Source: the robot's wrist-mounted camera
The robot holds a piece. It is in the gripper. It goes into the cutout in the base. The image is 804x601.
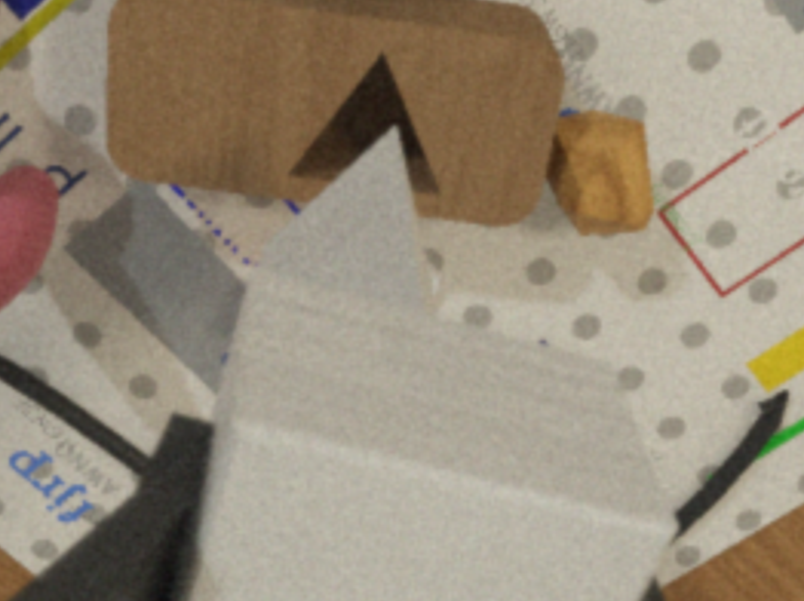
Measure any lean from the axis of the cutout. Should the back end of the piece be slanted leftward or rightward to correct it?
It should be slanted leftward.

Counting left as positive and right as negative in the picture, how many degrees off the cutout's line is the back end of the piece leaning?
-2°

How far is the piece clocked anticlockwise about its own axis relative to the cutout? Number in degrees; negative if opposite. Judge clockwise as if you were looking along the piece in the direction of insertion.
-9

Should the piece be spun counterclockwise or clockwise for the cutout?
Counterclockwise

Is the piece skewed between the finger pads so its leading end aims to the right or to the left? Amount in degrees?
1° left
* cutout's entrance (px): [370, 142]
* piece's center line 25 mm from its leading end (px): [367, 274]
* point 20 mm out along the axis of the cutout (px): [370, 173]
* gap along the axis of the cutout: 47.9 mm
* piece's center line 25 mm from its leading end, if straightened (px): [363, 276]
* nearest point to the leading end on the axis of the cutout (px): [369, 223]
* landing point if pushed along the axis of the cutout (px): [365, 142]
